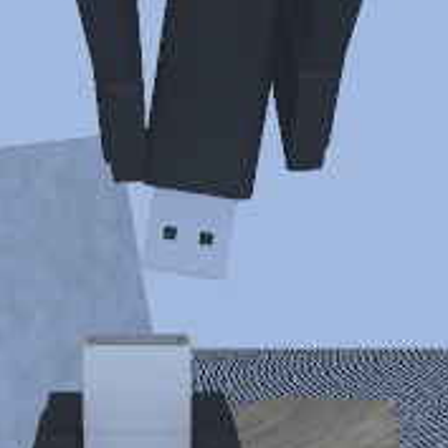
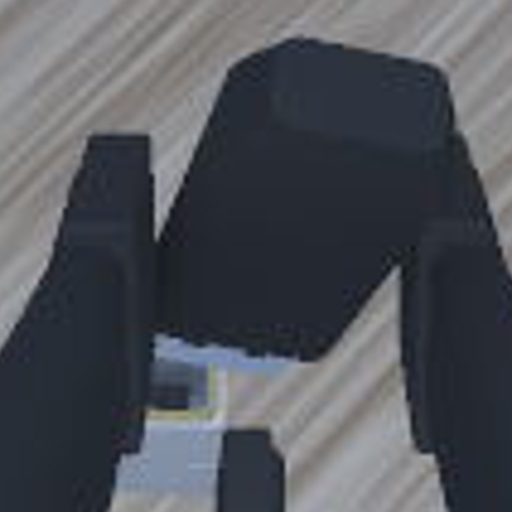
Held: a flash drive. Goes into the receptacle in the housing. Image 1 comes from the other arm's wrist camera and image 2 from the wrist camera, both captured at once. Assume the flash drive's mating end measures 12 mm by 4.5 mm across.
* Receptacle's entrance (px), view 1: (136, 339)
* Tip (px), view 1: (183, 272)
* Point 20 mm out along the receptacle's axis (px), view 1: (136, 204)
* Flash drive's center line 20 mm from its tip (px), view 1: (204, 135)
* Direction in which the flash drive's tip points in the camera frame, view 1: [-0.14, 0.97, 0.20]
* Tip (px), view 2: (216, 343)
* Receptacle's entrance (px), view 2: (139, 382)
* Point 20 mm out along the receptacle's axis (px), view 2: (138, 306)
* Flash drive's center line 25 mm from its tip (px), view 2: (274, 243)
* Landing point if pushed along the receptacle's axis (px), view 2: (212, 379)
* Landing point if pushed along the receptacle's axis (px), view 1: (182, 338)
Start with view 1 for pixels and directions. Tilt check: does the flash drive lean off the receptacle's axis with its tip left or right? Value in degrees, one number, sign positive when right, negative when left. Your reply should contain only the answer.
-8
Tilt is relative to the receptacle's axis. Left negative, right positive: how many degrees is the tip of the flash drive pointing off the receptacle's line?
-8°
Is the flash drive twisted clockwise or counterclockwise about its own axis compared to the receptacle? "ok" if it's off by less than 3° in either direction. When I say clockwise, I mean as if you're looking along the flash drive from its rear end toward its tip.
Clockwise
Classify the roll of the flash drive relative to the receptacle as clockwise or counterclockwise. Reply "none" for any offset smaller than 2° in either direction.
Clockwise
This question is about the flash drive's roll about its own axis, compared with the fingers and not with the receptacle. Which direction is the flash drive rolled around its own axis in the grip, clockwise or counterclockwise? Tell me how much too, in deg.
7° clockwise
